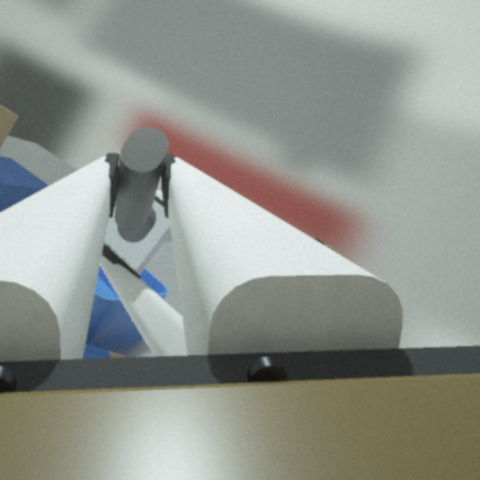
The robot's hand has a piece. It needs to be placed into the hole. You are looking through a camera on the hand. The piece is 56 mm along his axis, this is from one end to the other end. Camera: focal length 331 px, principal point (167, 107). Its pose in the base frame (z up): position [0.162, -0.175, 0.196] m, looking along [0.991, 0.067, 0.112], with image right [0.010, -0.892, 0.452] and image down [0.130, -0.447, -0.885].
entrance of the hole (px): (137, 221)
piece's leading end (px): (133, 211)
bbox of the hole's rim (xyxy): [117, 201, 156, 242]
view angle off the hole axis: 14°
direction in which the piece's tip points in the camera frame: [-0.16, 0.66, 0.73]
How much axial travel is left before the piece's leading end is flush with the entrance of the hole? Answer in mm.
Unclear when looking along the axis: about 14 to 36 mm. A look from the side would help.
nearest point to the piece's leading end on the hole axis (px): (137, 206)
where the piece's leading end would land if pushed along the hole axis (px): (133, 226)
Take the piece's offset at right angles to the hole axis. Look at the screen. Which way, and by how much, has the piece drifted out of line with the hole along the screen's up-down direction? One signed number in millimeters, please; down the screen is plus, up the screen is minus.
+3 mm
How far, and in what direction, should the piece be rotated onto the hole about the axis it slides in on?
11 degrees clockwise
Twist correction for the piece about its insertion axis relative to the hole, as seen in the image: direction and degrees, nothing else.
clockwise 11°
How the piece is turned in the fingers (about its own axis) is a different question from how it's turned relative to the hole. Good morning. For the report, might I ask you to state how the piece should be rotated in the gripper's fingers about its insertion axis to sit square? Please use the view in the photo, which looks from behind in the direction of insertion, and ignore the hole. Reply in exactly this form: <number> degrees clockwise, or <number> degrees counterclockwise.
27 degrees counterclockwise
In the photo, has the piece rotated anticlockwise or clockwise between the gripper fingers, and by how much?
It has rotated 27° clockwise between the fingers.
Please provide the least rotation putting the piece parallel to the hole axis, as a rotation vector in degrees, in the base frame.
[-1, -9, 0]
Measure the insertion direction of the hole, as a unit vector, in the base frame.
[0.89, -0.11, -0.43]
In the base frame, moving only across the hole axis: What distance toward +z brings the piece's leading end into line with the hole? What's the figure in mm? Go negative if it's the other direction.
3
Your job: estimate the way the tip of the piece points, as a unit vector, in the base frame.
[0.81, -0.11, -0.58]
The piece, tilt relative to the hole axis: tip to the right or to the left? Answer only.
left
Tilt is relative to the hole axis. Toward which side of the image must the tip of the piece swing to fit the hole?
Right
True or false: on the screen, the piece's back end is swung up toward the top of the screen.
True
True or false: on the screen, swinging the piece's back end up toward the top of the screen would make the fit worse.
True
